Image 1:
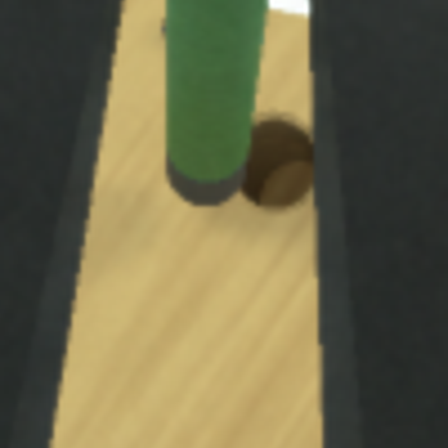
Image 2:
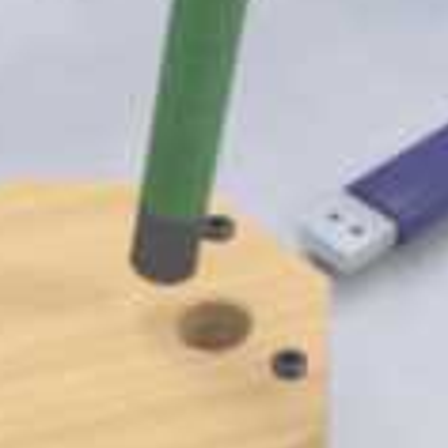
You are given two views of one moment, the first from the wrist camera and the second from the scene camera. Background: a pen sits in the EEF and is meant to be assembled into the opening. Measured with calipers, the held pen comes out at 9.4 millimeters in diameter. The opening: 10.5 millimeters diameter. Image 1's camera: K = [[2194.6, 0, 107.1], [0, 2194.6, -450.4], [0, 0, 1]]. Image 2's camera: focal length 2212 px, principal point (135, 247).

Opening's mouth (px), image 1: (273, 162)
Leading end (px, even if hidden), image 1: (205, 167)
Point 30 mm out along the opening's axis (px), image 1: (240, 113)
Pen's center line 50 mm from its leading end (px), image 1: (213, 42)
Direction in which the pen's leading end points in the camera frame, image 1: [0.02, 0.48, 0.87]
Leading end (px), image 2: (162, 266)
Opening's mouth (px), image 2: (213, 321)
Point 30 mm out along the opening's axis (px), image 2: (207, 152)
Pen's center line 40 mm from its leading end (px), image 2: (203, 38)
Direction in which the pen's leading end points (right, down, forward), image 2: [-0.12, 0.72, 0.68]
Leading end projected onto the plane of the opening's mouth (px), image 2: (164, 310)
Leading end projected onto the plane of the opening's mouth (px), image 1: (215, 179)

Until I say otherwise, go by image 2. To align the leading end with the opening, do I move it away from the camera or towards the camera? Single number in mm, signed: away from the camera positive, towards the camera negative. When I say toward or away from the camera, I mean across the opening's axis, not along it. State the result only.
-2.8

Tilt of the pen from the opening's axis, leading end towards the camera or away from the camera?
Away

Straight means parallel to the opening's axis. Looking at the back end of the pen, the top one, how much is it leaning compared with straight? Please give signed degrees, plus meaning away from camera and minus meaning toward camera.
-2.7°

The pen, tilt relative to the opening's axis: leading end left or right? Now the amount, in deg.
Left, 9.5 degrees

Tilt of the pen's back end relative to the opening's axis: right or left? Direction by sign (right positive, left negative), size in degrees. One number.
9.5

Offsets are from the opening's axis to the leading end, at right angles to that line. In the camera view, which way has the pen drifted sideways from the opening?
To the left

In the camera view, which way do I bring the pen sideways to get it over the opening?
To the right
